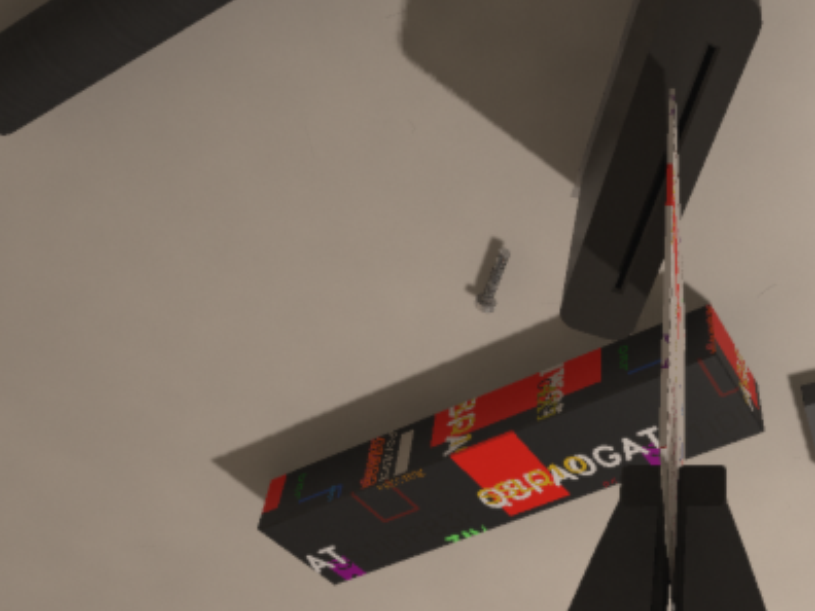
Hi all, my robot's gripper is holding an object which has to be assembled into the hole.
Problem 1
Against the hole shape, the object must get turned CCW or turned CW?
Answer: CW
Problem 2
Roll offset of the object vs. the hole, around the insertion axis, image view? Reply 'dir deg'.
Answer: ccw 22
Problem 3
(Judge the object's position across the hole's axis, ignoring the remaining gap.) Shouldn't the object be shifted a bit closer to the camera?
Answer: Yes
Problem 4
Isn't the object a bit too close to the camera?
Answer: No
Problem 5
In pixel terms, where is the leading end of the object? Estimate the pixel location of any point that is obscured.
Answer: (678, 222)
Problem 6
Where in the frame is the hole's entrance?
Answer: (660, 181)
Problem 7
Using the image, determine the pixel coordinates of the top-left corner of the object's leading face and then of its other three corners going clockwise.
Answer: (670, 95), (675, 95), (684, 326), (680, 326)
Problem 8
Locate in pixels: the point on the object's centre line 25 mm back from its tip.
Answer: (676, 303)
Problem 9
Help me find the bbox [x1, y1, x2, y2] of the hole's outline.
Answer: [615, 52, 713, 288]
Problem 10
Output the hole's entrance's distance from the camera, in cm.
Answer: 19.4 cm
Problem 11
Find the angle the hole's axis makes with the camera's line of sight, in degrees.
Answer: 31
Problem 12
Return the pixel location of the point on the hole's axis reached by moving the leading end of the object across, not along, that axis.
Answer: (659, 188)
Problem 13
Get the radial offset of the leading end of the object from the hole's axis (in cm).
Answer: 0.82
